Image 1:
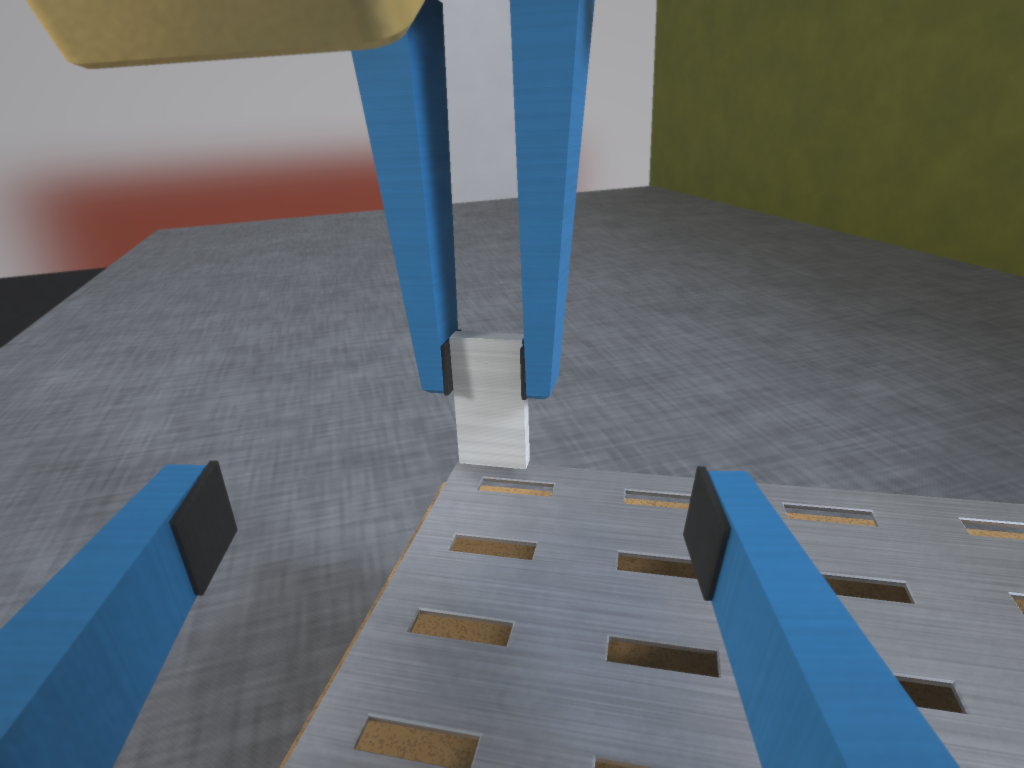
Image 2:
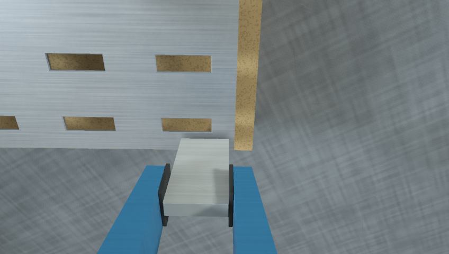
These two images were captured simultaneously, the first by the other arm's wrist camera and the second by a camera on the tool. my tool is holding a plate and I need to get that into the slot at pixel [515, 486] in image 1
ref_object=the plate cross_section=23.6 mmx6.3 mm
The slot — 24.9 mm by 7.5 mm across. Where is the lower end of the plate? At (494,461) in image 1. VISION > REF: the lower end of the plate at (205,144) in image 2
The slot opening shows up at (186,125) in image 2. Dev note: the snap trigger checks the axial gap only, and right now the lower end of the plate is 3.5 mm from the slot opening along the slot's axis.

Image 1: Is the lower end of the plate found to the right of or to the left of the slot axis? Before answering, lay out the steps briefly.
Tip at (494,461), slot at (515,486)
Gap along the axis ≈ 3.5 mm
Pushed straight in, it lands at (495,470)
Its miss has a component of 19.5 px left
Scale that way ≈ 2.92 px/mm
Offset = 19.5 / 2.92 = 6.7 mm
So: Left
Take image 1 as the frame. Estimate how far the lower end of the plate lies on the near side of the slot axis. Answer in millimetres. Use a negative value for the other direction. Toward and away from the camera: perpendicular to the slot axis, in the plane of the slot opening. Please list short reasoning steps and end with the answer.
Image 1: tip at (494,461), slot at (515,486)
Image 2: tip at (205,144), slot at (186,125)
Let g be the gap along the axis, d the offset away from image 1's camera, and s the offset to the right in image 1
s ≈ -6.7 mm
In image 1 it looks 8.7 mm out along the axis: 0.83 g + 0.55 d + 0.01 s = 8.7
In image 2 it looks 11.1 mm across the axis (right is positive): 0.5 d - 0.86 s = 11.1
Solving: g = 3.5 mm, d = 10.7 mm
So: -10.7
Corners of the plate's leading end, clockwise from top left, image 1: (464,454), (529,460), (526,469), (459,463)
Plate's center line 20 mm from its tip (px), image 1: (491,410)
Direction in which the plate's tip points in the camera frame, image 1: [0.04, 0.91, 0.42]
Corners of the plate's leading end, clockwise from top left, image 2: (181,138), (228,139), (228,149), (181,148)
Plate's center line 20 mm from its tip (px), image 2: (201,167)
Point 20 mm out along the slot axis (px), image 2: (181,146)
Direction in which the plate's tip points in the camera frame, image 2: [0.01, -0.46, 0.89]
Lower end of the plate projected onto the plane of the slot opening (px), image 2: (205,140)
